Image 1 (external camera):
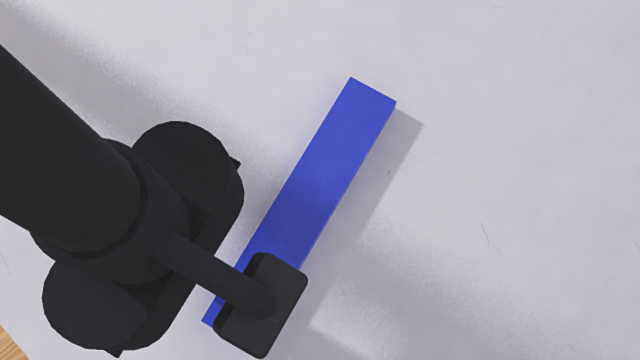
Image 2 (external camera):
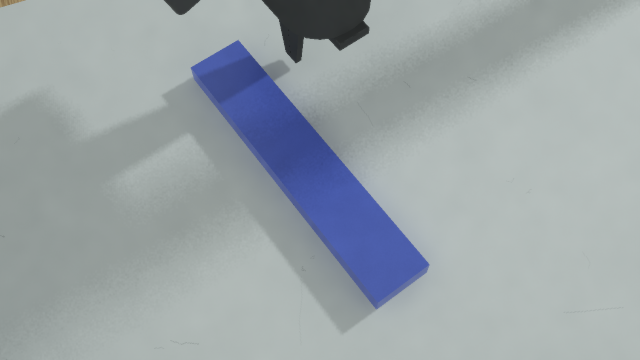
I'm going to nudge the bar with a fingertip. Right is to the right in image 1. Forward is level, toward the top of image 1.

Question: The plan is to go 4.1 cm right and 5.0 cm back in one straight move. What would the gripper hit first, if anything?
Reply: The bar
